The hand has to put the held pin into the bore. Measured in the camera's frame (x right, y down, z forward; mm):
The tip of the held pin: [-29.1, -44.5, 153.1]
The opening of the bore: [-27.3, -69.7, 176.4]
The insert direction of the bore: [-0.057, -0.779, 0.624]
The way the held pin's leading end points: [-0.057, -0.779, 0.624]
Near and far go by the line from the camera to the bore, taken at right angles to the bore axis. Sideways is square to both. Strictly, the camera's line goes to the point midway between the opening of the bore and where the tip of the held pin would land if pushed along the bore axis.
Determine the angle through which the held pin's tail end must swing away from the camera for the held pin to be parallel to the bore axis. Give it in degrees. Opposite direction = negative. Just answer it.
0.0
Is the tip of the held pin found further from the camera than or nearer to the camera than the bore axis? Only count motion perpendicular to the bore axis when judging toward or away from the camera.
nearer
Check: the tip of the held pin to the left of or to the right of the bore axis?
left
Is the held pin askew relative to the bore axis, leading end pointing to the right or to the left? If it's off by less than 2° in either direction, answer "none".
none
